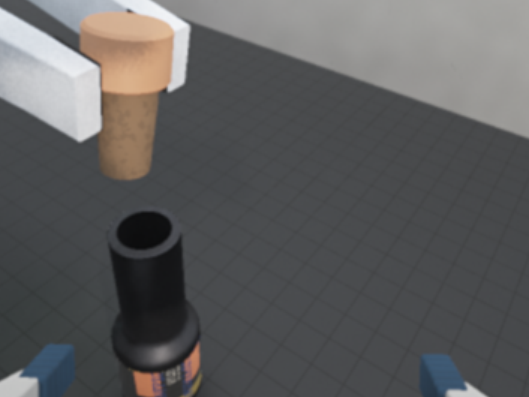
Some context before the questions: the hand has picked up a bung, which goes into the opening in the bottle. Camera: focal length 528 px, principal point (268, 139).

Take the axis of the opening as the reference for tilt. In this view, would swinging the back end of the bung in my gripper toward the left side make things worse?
No
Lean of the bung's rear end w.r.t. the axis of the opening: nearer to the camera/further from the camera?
further
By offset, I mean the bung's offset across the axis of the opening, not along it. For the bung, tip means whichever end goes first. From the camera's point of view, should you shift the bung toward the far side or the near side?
The near side
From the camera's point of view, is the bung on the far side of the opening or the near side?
The far side
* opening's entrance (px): (144, 229)
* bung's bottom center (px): (125, 167)
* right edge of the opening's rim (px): (172, 225)
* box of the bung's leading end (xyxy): [100, 155, 150, 179]
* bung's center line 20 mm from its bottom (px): (126, 103)
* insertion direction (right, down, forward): [-0.05, 0.82, 0.57]
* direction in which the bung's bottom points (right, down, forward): [-0.14, 0.89, 0.44]
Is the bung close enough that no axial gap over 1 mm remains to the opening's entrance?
no
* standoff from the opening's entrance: 22.4 mm
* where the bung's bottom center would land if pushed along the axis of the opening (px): (132, 223)
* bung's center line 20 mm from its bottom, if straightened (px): (117, 108)
